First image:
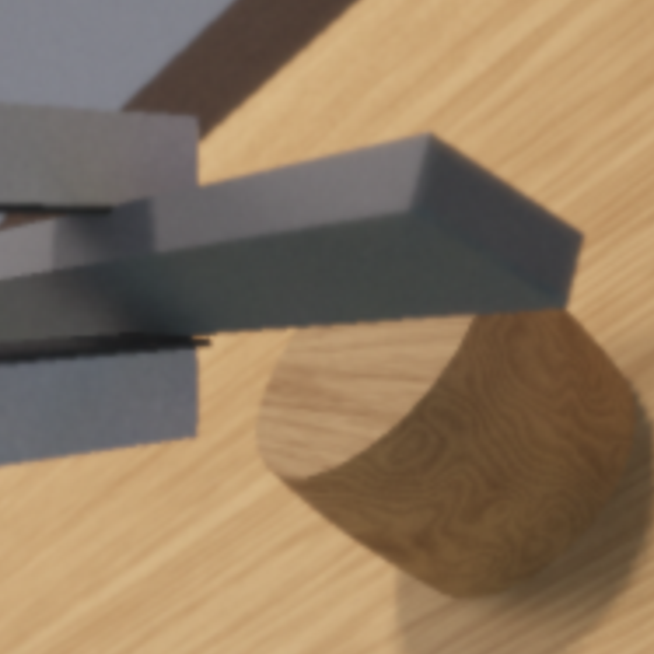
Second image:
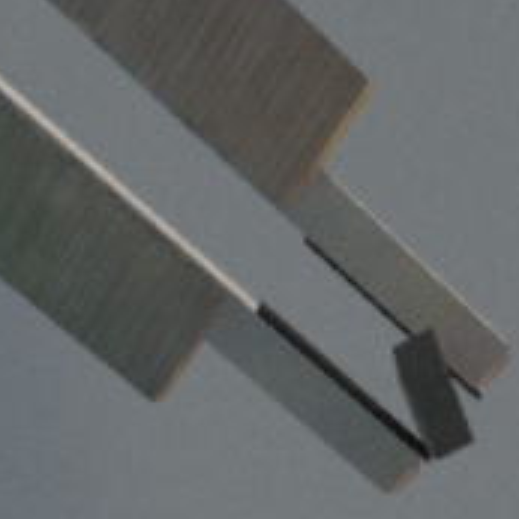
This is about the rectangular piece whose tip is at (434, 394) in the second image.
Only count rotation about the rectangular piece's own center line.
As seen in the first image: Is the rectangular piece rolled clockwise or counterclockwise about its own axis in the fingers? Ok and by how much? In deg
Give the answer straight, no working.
Clockwise, 26°
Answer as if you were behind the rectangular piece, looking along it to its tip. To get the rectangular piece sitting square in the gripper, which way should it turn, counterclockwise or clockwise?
Clockwise
